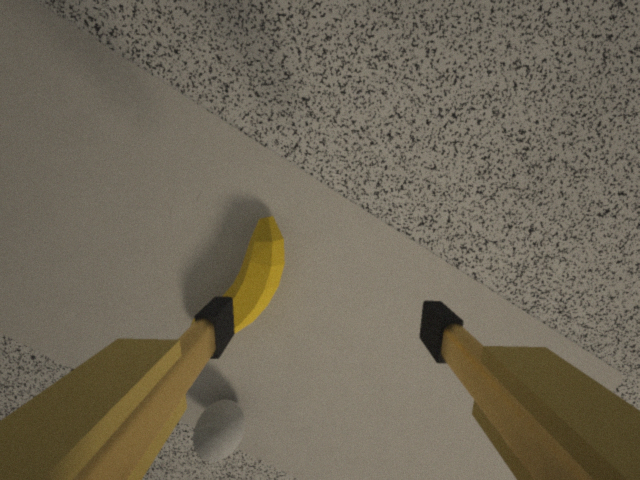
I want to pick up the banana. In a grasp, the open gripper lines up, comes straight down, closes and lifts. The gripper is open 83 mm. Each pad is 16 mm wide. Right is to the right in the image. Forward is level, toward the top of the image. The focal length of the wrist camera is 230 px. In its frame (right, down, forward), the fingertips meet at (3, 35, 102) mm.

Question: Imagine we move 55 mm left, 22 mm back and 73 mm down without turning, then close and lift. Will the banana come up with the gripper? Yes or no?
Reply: Yes
